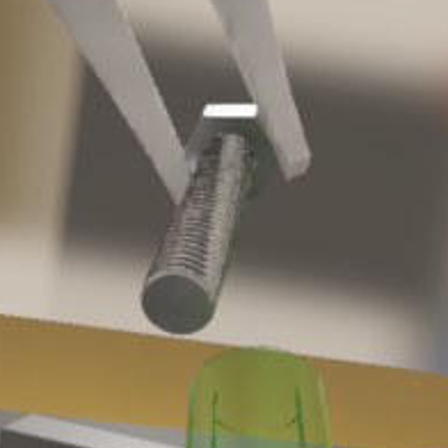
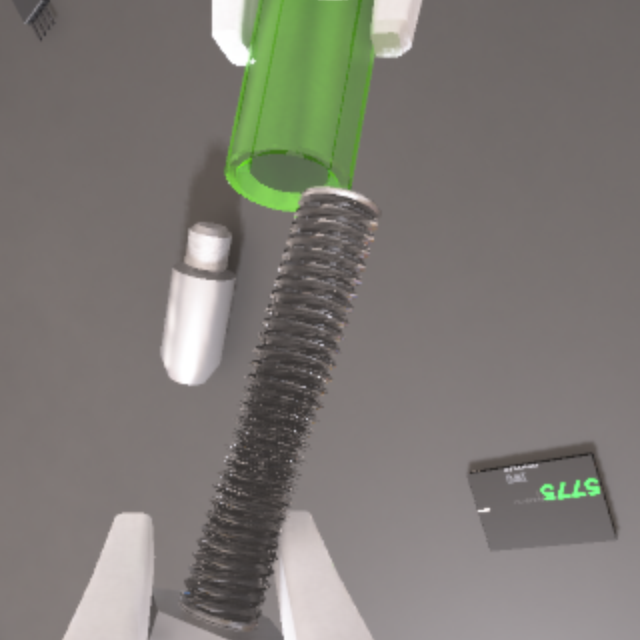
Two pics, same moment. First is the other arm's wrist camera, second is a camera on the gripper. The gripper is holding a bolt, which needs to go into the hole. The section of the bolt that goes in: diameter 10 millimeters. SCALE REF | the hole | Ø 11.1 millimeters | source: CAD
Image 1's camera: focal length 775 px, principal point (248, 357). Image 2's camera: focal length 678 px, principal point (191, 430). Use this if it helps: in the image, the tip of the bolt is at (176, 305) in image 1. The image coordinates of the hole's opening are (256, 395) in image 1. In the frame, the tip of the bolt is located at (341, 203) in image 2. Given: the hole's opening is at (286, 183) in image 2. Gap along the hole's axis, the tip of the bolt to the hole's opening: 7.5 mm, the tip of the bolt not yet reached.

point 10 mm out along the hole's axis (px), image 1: (254, 345)
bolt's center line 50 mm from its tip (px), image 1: (229, 159)
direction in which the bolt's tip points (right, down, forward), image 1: [-0.11, 0.58, -0.81]
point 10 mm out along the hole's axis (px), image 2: (273, 252)
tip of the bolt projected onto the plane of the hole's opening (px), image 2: (351, 143)
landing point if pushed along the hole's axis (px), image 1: (173, 342)
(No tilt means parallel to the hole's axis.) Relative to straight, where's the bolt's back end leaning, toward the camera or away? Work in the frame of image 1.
It's leaning away from the camera.
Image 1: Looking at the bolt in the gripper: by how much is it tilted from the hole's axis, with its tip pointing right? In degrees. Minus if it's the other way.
-7.9
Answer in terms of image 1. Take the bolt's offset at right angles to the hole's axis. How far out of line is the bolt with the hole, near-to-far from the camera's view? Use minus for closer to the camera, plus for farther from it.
-8.6 mm
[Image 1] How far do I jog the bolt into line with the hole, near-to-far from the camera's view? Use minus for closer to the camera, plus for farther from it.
+8.6 mm
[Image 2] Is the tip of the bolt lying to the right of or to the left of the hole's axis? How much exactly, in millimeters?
right, 7.1 mm
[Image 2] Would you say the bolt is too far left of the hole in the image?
No
